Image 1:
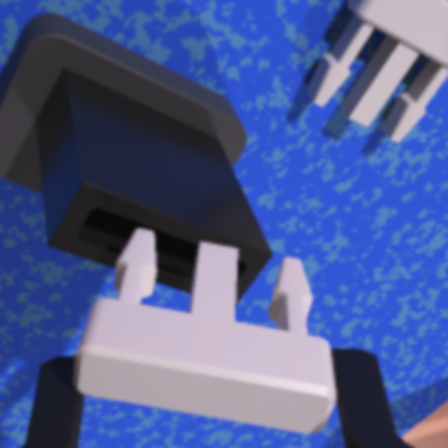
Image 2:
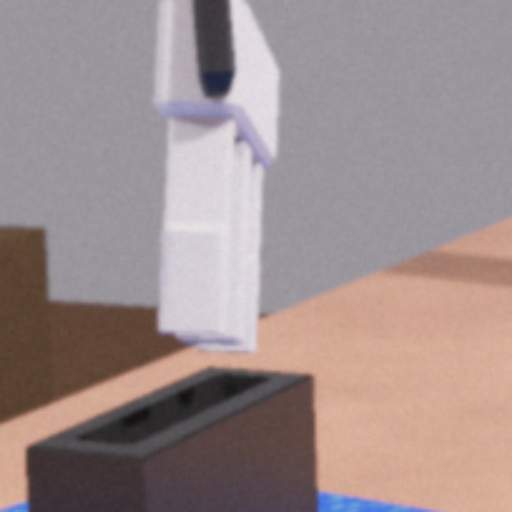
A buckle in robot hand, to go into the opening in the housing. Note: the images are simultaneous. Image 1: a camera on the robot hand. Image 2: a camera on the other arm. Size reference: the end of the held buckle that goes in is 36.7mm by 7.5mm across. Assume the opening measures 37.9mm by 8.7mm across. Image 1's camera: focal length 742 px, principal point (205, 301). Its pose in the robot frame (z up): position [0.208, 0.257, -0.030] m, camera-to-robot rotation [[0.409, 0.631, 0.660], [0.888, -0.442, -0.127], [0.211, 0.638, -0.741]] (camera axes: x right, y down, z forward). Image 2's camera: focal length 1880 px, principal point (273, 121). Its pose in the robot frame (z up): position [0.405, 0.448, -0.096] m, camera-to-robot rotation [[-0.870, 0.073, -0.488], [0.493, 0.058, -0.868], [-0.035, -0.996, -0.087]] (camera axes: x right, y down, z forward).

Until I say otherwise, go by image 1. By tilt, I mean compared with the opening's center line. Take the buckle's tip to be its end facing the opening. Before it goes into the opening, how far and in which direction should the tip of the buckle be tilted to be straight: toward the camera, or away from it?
9.1° toward the camera

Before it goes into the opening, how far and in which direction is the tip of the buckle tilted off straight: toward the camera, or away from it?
9.1° away from the camera

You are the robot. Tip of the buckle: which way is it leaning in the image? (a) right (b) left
a

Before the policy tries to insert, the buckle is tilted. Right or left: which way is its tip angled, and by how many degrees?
Right, 13.7 degrees

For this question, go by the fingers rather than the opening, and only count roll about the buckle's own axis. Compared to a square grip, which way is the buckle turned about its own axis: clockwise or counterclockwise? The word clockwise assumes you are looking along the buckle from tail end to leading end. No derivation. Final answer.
clockwise

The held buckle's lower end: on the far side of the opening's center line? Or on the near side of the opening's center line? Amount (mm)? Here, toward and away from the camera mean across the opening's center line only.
near side, 1.8 mm

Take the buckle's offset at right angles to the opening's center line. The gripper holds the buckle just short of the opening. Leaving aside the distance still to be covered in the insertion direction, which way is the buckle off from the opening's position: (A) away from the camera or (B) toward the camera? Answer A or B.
B

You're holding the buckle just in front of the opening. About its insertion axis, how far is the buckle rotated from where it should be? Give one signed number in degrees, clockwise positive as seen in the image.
-20.6°

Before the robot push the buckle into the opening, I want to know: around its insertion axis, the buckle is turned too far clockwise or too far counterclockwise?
Too far counterclockwise

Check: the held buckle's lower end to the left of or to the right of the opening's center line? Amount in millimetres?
right, 9.1 mm

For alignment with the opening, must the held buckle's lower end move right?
no
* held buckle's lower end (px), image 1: (215, 259)
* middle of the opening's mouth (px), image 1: (165, 252)
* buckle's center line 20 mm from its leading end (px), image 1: (210, 320)
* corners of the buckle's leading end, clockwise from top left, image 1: (135, 228), (301, 259), (292, 290), (130, 260)
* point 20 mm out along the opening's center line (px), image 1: (184, 314)
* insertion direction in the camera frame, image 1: [-0.21, -0.64, 0.74]
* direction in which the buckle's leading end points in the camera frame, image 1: [0.06, -0.58, 0.81]
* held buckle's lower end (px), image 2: (210, 342)
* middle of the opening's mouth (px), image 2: (179, 406)
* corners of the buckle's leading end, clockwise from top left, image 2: (158, 330), (222, 332), (255, 353), (199, 351)
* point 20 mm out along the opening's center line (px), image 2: (173, 252)
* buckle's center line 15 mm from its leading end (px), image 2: (215, 222)
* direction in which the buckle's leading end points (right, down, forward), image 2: [-0.04, 0.98, -0.19]
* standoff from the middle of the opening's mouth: 9.8 mm
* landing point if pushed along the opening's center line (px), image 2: (213, 420)
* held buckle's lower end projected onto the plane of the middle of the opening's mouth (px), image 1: (205, 231)
